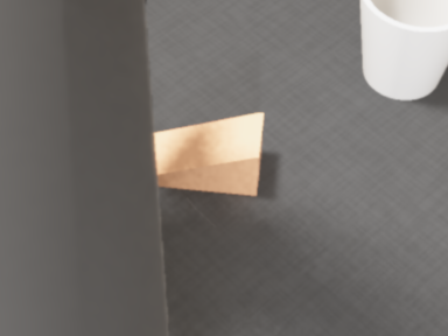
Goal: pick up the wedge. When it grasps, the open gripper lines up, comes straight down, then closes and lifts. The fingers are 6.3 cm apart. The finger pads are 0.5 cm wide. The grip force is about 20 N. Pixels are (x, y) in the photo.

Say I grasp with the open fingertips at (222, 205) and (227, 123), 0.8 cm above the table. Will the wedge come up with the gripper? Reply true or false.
true
